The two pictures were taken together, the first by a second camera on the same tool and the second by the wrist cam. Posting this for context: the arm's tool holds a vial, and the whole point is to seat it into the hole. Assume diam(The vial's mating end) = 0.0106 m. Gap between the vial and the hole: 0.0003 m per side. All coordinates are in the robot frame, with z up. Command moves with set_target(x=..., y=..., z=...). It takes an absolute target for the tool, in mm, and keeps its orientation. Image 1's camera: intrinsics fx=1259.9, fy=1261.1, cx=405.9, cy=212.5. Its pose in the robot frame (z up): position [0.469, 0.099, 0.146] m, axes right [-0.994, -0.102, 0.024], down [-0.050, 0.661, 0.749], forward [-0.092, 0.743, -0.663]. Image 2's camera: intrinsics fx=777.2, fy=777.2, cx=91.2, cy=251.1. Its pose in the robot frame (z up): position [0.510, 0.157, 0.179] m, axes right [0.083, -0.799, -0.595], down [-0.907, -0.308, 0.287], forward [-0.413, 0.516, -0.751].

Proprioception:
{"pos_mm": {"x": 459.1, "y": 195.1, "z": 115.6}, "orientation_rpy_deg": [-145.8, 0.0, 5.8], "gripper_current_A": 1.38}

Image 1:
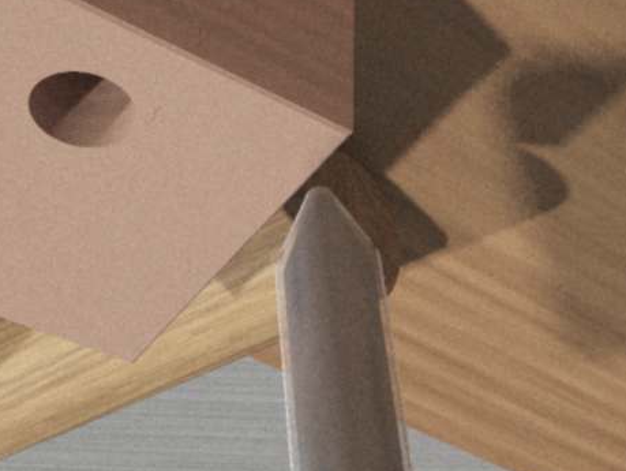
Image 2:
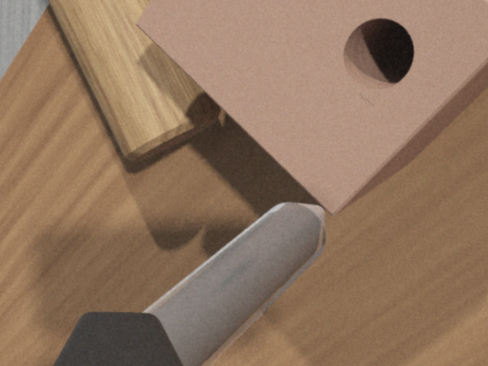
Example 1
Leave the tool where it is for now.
set_target(x=459.1, y=195.1, z=115.6)
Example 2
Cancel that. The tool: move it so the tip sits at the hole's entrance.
set_target(x=484.6, y=193.8, z=106.3)
